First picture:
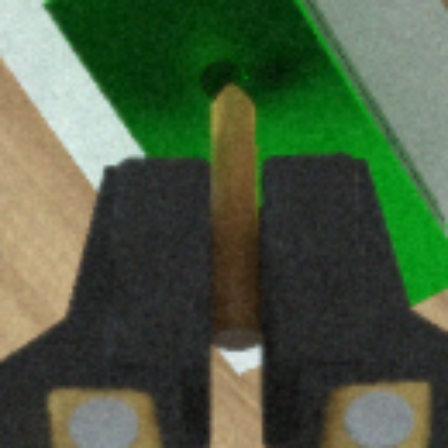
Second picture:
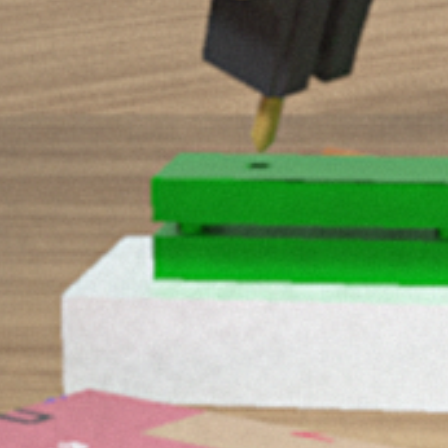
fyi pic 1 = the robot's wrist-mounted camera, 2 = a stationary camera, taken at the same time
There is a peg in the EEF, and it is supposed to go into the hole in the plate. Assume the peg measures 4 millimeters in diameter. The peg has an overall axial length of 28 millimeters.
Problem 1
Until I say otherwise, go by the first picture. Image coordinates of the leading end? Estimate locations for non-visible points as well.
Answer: [232, 89]
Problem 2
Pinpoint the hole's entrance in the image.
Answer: [222, 80]
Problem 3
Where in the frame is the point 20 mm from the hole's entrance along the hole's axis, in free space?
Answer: [241, 189]
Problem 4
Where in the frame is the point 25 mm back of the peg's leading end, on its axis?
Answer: [236, 310]
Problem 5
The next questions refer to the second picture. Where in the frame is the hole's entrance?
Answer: [258, 165]
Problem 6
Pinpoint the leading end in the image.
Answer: [260, 150]
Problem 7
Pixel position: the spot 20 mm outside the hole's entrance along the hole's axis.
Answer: [255, 45]
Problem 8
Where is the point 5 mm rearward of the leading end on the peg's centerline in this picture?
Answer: [266, 123]
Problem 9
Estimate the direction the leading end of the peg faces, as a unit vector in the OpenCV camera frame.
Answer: [-0.21, 0.90, 0.39]
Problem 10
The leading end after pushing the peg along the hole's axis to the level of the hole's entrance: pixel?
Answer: [260, 164]
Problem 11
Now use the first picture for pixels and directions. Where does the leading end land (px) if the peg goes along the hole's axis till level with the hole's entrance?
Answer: [230, 78]
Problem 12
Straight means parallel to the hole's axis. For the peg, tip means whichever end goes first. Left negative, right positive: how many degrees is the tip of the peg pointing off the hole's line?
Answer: 7°
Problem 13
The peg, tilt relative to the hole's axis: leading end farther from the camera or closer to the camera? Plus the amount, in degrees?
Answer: closer, 20°
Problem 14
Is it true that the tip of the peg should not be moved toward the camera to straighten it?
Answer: Yes
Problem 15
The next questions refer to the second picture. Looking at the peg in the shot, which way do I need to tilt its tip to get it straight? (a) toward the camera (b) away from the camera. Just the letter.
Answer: a
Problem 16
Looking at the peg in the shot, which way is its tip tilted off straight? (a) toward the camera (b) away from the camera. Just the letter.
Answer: b
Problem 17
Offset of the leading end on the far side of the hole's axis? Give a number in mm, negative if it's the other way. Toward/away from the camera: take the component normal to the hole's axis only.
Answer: 1
